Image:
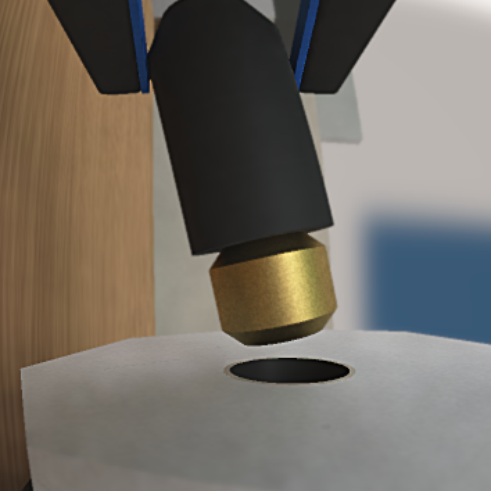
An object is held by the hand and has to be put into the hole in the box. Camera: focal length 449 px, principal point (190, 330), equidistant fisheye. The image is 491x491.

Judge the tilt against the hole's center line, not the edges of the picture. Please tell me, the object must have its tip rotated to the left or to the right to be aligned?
To the left.

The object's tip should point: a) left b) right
a

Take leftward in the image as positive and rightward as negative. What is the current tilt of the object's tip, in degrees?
-11.2°

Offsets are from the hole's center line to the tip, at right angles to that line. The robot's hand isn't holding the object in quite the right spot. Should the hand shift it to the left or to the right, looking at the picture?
It should shift it to the right.
